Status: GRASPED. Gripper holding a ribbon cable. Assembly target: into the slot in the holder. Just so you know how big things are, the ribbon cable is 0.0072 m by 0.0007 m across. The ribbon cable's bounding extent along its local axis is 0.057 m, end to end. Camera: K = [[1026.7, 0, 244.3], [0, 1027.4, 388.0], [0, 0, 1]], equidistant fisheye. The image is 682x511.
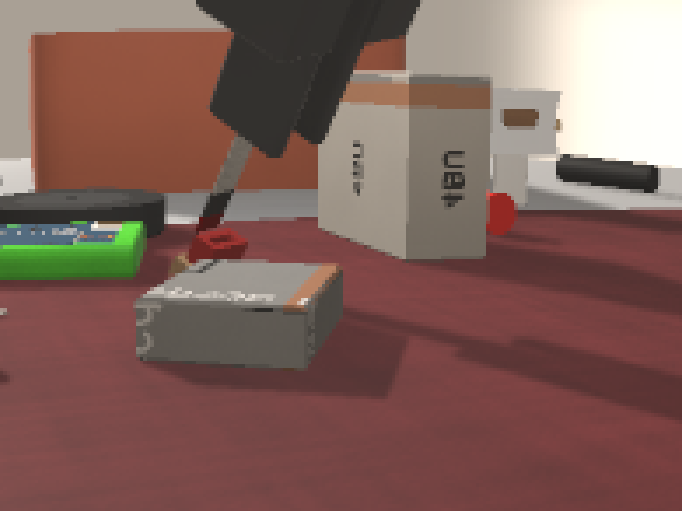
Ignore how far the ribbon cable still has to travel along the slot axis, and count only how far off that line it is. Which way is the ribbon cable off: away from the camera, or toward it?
toward
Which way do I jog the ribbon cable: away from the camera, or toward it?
away
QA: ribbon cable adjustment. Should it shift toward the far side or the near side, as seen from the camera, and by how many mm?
Far side, 7.1 mm
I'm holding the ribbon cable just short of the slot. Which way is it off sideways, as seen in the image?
Left.
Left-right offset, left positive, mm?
4.1 mm
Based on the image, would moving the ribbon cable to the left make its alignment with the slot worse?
Yes
